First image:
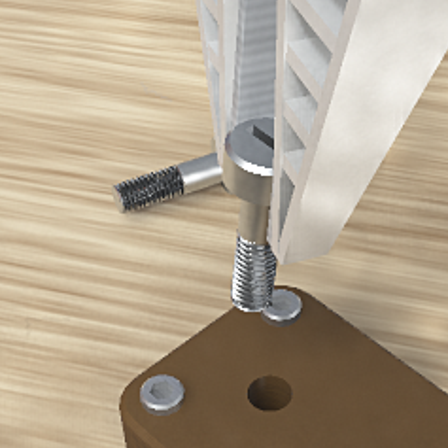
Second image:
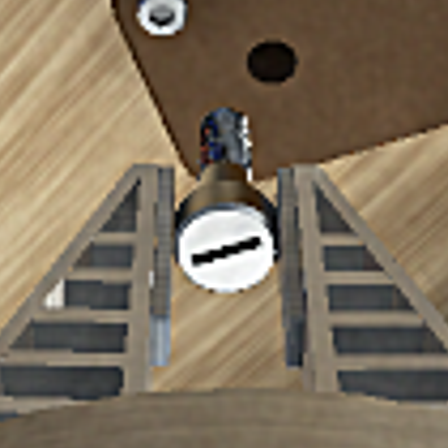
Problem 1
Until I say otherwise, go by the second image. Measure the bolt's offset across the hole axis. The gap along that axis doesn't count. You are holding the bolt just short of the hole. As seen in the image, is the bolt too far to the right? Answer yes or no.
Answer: No

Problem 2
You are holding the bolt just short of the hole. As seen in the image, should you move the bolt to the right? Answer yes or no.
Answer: Yes

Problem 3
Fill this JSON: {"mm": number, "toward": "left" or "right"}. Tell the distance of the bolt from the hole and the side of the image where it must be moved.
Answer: {"mm": 5.2, "toward": "right"}

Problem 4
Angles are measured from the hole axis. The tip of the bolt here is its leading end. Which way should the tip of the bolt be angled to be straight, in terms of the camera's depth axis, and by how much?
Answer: Toward the camera, 6.6°

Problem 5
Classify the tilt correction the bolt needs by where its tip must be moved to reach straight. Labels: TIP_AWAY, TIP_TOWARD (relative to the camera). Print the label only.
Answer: TIP_TOWARD
